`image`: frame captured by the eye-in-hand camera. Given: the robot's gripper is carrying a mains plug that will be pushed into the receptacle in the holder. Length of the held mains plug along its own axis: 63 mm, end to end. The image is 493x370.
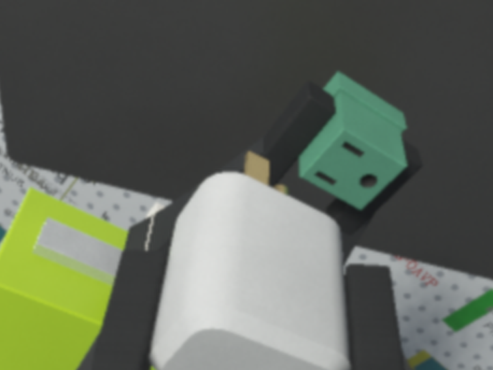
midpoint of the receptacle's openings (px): [352, 172]
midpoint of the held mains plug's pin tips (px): [261, 181]
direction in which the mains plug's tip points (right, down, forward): [0.03, -0.71, 0.70]
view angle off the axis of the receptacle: 39°
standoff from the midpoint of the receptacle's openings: 11.3 mm
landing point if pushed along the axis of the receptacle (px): [263, 156]
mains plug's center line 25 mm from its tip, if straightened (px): [257, 245]
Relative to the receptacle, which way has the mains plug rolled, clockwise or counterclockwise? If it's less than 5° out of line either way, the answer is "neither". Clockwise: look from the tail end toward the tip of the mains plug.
neither
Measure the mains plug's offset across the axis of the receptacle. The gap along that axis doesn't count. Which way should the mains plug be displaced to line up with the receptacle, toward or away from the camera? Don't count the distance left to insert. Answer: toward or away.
away
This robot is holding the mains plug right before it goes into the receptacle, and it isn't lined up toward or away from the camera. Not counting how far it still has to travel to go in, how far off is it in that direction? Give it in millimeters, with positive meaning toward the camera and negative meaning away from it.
+6.7 mm
